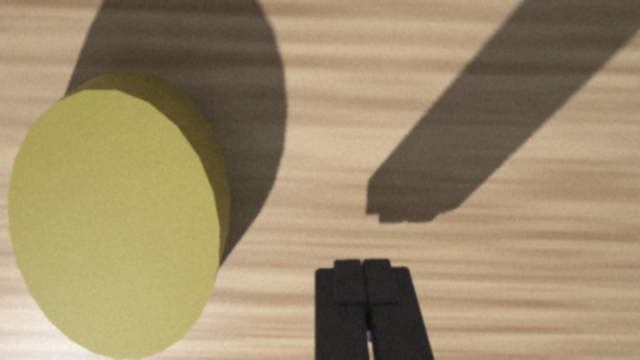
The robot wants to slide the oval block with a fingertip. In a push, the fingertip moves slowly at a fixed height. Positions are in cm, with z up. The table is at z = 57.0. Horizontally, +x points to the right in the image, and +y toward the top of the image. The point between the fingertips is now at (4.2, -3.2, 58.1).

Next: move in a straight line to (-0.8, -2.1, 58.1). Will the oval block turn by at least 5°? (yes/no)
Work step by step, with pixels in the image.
The push goes from (361, 278) to (162, 244).
In the image, it goes mostly left.
The center of mass is at (127, 228). Projected to the push's height, it's at (122, 236).
The push's line passes through the center of mass.
Pushing left, through the center of mass, slides it with almost no turn.
Answer: no
